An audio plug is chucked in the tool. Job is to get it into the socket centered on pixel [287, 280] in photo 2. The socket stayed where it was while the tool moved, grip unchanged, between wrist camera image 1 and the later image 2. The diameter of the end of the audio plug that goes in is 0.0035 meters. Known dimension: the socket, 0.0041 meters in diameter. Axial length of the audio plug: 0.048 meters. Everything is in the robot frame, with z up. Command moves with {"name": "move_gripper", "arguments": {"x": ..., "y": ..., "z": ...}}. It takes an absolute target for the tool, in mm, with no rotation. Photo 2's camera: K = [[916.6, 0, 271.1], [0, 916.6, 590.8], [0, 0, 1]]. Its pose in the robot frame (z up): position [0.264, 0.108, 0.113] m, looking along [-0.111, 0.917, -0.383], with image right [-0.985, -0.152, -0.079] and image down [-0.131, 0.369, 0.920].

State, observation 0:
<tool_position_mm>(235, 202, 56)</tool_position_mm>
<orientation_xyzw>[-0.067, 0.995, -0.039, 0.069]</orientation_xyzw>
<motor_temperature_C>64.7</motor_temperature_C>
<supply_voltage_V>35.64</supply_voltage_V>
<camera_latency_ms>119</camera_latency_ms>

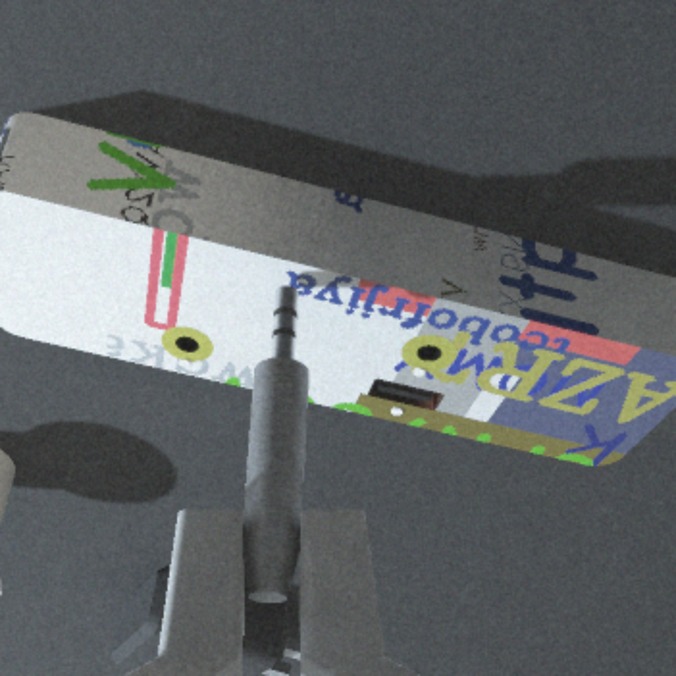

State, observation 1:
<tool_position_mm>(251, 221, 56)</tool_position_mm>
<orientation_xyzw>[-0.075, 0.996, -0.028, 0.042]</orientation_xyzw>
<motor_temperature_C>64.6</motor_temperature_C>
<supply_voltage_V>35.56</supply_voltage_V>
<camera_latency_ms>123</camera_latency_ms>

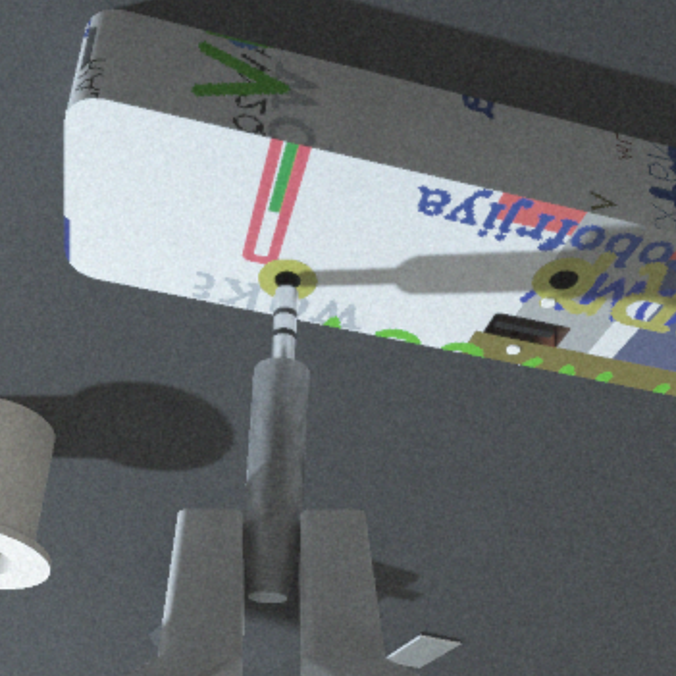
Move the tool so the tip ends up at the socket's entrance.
{"name": "move_gripper", "arguments": {"x": 251, "y": 221, "z": 54}}
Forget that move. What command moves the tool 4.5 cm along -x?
{"name": "move_gripper", "arguments": {"x": 206, "y": 221, "z": 56}}
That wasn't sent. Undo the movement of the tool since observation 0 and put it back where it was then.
{"name": "move_gripper", "arguments": {"x": 235, "y": 202, "z": 56}}
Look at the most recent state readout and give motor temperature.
64.6 C
